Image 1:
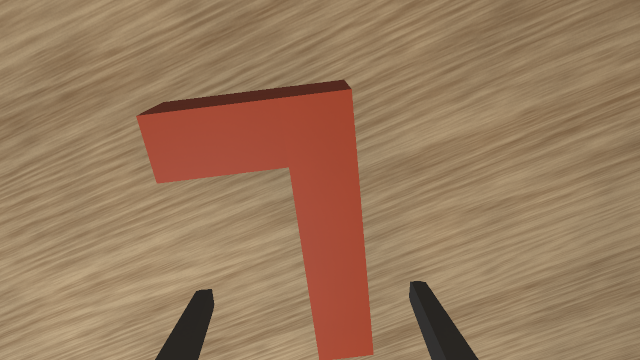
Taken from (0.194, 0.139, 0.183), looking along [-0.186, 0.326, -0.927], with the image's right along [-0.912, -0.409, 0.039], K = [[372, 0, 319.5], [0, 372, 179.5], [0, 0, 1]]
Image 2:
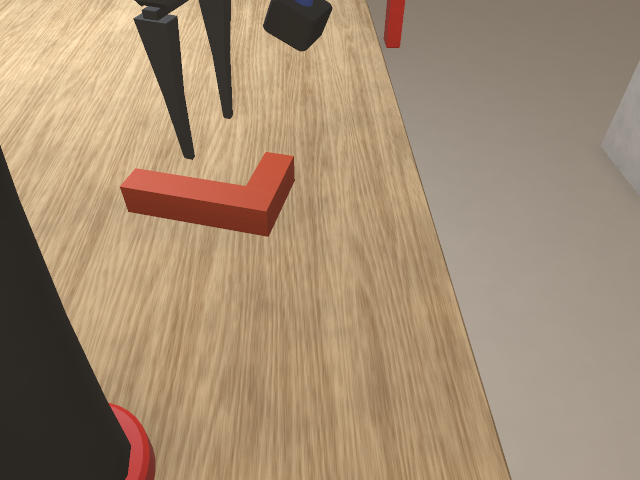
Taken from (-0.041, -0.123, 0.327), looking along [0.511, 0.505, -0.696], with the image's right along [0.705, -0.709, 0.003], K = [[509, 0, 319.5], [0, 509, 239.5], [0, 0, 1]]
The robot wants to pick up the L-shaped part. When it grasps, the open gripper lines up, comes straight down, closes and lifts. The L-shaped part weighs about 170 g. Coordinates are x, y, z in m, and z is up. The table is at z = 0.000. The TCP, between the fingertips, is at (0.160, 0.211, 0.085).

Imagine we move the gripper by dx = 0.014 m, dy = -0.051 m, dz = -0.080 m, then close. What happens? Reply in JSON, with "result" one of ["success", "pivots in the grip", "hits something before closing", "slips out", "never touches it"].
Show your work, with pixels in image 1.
Open fingertips: (258, 92) and (393, 89)
Their height above the table: 0.004 m
Way in: a finger hits the L-shaped part at (251, 110).
Answer: {"result": "hits something before closing"}

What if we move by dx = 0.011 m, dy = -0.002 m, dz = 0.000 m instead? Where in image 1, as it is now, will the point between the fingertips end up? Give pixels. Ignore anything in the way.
(283, 277)

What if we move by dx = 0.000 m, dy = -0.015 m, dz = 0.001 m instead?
(331, 259)

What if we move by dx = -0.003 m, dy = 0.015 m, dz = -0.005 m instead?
(303, 318)
